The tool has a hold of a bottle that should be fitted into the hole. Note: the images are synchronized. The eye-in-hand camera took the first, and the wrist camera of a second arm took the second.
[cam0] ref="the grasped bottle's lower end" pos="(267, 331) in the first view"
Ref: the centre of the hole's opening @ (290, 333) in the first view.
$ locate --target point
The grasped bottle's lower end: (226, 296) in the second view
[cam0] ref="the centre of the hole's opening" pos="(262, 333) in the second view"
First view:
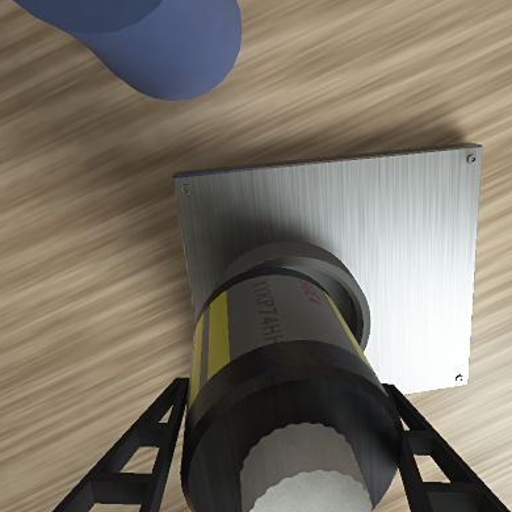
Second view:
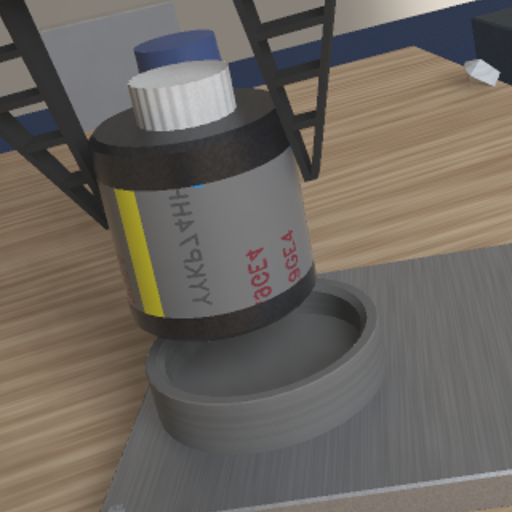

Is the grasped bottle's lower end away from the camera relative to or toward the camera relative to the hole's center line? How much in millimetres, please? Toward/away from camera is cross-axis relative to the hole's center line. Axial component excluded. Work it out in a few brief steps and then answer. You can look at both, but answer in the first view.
The first view: leading end at (267, 331), hole at (290, 333)
The second view: leading end at (226, 296), hole at (262, 333)
Let g be the gap along the axis, d the offset away from the first view's camera, and s the offset to the right in the first view
s ≈ -9.0 mm
In the first view it looks -2.7 mm out along the axis: 0.58 g + 0.81 d + 0.04 s = -2.7
In the second view it looks 13.5 mm out along the axis: 0.88 g - 0.47 d - 0.06 s = 13.5
Solving: g = 9.5 mm, d = -9.7 mm
Answer: Toward, 9.7 mm
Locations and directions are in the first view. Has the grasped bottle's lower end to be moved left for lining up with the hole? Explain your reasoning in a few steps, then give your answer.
Leading end at (267, 331), hole at (290, 333)
Gap along the axis ≈ 9.6 mm
Pushed straight in, it lands at (265, 318)
Its miss has a component of 21.8 px left
Scale that way ≈ 2.41 px/mm
Offset = 21.8 / 2.41 = 9.0 mm
Answer: No
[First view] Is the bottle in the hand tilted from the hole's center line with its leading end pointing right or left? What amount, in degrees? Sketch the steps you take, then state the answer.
Leading end at (267, 331)
50 mm back along its center line: (291, 442)
If it were straight, that would be at (285, 444)
The difference has a component of 7.0 px right
At about 3.84 px/mm, that's 7.0 / 3.84 = 1.8 mm
Its back end leans asin(1.8 / 50) = 2° that way, so its leading end points left
Answer: Left, 2°
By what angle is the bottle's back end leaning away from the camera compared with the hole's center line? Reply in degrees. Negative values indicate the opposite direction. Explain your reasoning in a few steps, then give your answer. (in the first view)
If it were straight, the bottle would be seen about 35° from end-on
It's seen about 34° from end-on
Its back end leans 35 - 34 = 1° toward the camera, so its leading end points away from the camera
Answer: -1
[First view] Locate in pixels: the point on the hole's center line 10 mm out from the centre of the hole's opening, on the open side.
(294, 348)
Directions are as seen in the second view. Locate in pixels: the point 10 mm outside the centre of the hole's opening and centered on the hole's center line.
(254, 304)
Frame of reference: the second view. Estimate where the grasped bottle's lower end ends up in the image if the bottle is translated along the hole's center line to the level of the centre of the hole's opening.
(233, 324)
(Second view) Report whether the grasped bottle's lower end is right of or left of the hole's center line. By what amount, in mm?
Left, 7.6 mm
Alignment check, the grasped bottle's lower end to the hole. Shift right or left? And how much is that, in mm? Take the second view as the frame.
Right, 7.6 mm
